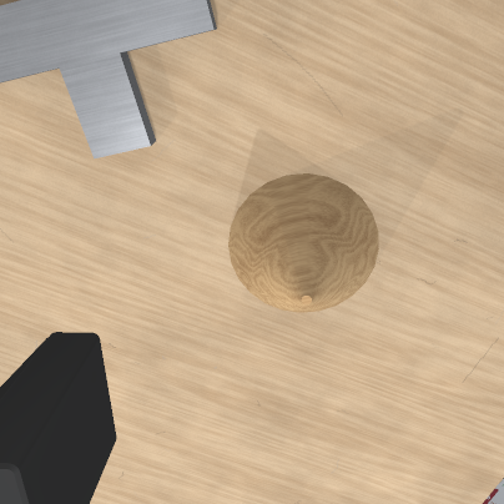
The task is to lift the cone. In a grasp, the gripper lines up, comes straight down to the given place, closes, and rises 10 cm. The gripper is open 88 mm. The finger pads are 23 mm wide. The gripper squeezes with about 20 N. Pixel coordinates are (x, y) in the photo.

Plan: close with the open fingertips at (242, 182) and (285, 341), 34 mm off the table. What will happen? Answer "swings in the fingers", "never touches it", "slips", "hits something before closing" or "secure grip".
slips
